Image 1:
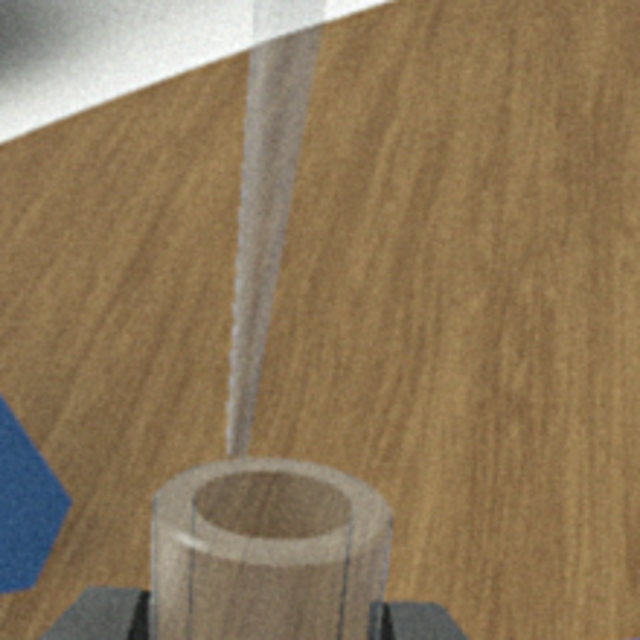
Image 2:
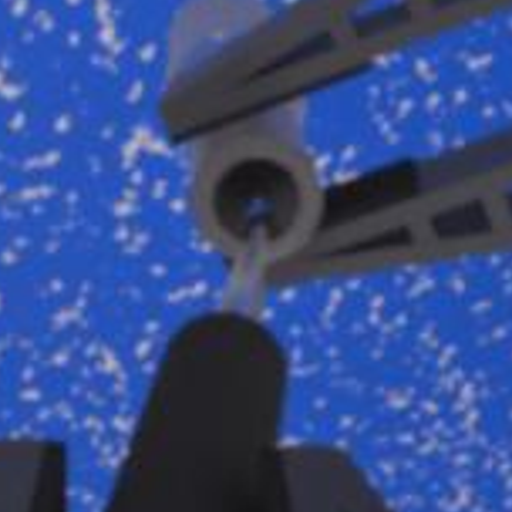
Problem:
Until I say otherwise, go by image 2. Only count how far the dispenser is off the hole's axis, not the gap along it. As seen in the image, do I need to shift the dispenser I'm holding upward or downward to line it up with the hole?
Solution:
upward

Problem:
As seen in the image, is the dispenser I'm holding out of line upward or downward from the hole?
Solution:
downward

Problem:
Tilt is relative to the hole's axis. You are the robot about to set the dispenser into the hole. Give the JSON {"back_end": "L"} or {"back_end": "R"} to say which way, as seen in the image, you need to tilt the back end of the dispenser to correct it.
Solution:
{"back_end": "R"}

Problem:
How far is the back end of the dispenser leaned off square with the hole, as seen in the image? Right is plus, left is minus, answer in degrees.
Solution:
-7°

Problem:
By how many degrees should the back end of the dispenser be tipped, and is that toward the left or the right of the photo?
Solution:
7°, toward the right.
